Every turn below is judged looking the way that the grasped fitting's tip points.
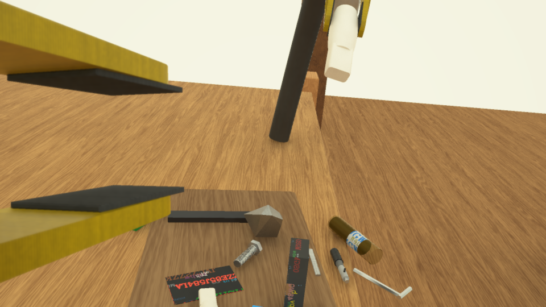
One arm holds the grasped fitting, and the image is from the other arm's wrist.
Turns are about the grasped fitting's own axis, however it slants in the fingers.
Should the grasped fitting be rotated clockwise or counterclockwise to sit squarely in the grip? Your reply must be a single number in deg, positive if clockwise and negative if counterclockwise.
12
